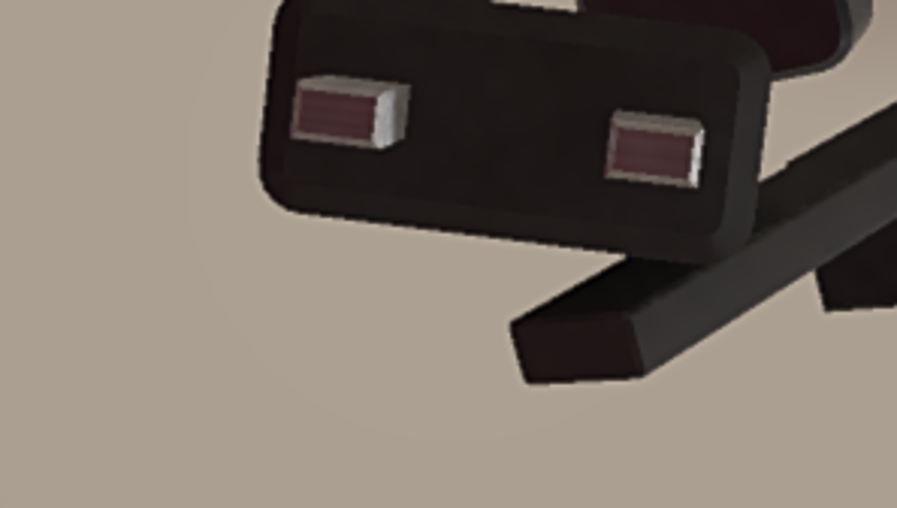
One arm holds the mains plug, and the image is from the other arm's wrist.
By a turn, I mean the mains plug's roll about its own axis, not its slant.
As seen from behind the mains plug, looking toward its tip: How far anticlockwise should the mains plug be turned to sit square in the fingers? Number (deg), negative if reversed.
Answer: -22
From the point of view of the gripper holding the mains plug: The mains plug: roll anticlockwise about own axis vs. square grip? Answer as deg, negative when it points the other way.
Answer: 22
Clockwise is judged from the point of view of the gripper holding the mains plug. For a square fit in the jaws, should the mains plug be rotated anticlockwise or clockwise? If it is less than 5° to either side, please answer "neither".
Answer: clockwise
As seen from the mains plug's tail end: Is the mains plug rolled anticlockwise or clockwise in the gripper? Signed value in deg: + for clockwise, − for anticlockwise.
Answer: -22
